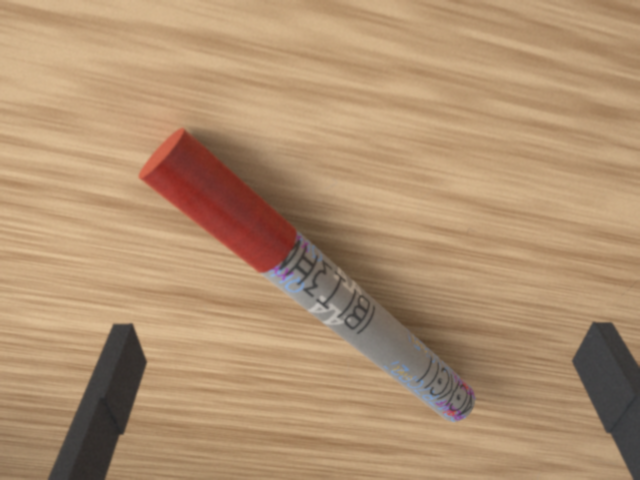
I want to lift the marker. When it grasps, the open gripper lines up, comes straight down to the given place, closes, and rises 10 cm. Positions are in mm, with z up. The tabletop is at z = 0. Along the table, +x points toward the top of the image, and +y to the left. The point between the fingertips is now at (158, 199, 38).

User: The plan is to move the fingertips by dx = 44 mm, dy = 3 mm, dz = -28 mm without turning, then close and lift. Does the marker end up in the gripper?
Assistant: No
